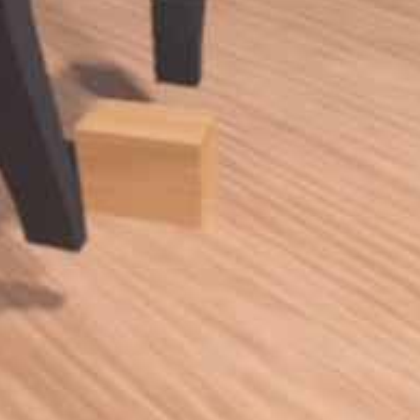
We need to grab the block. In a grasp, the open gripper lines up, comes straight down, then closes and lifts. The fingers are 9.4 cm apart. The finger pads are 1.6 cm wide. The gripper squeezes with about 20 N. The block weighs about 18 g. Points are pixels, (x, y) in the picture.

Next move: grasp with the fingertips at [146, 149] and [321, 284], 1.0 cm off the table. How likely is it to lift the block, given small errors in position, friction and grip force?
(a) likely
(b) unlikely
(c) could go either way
c
